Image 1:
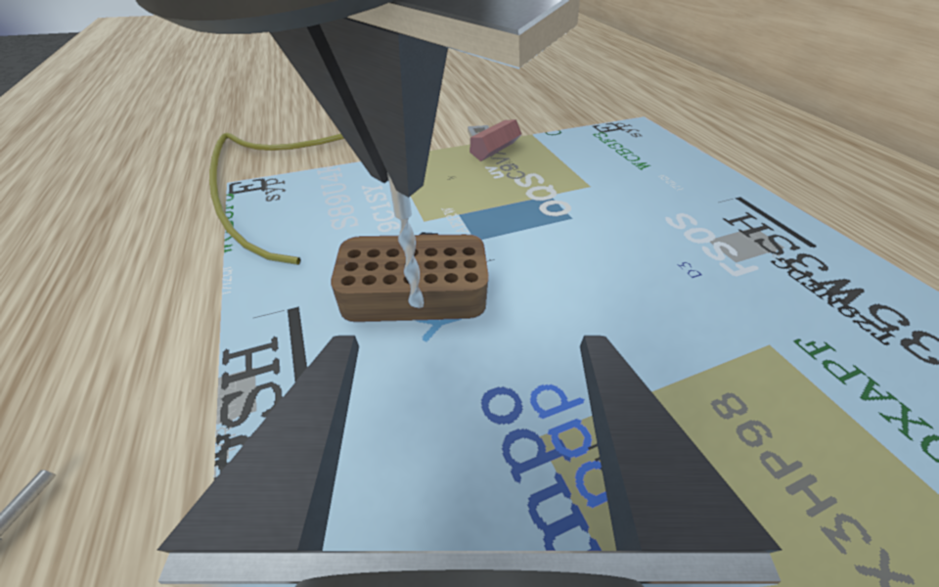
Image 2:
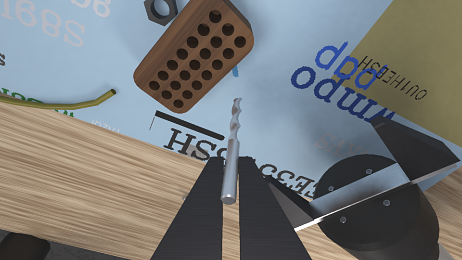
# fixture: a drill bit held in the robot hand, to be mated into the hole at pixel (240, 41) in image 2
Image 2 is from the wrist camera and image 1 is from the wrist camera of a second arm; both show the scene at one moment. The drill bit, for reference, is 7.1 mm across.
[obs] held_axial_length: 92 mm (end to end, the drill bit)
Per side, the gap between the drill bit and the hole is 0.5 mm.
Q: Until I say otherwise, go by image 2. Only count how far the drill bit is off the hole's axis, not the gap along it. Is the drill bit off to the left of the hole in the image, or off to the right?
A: It's off to the left.
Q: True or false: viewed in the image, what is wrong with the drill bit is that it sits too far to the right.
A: False
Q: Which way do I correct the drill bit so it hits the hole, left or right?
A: right
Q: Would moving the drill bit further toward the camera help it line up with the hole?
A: Yes
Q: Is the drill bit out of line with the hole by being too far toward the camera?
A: No
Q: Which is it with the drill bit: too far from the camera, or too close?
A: Too far from the camera, 39.5 mm.
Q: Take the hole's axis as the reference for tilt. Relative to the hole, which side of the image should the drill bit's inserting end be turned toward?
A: Left
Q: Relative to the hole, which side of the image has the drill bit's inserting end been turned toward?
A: Right
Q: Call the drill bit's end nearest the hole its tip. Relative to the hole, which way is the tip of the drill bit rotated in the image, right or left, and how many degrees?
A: Right, 4 degrees
